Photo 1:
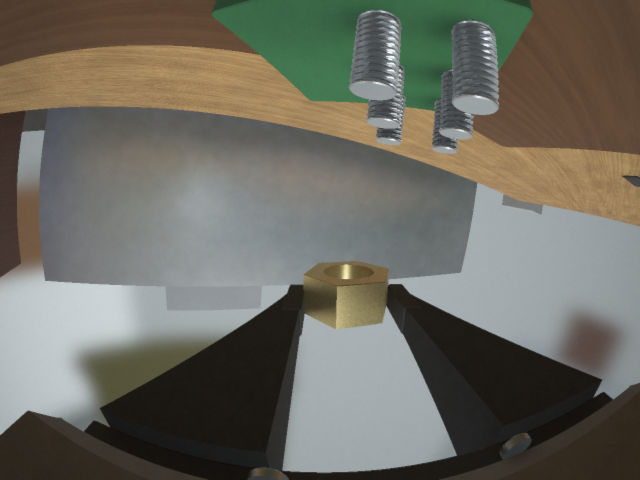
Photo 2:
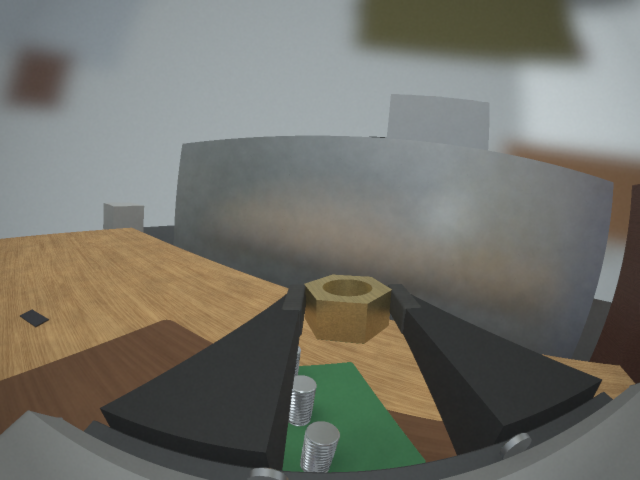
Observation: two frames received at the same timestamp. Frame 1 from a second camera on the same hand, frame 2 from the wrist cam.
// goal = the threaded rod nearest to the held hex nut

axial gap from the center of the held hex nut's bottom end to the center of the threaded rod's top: 74 mm
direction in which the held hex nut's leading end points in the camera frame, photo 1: [0.00, -0.99, -0.17]
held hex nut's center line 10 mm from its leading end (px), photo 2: [346, 302]
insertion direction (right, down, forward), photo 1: [0.13, -0.98, -0.18]
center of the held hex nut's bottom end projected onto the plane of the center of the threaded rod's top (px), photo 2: [322, 432]
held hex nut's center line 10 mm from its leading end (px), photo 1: [347, 294]
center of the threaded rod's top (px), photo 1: [372, 92]
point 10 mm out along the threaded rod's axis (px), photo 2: [325, 421]
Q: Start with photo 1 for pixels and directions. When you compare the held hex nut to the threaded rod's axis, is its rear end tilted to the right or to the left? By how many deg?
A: right, 7°
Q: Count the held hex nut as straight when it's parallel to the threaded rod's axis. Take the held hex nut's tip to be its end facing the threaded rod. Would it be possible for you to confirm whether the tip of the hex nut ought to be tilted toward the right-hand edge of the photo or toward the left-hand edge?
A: It ought to be tilted toward the right-hand edge.
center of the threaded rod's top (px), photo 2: [322, 432]
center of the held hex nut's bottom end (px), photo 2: [346, 323]
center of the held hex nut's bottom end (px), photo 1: [348, 271]
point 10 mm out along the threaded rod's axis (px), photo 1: [370, 114]
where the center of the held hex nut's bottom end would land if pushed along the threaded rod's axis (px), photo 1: [372, 92]
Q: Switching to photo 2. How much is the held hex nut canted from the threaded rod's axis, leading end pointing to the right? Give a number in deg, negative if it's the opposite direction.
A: 7
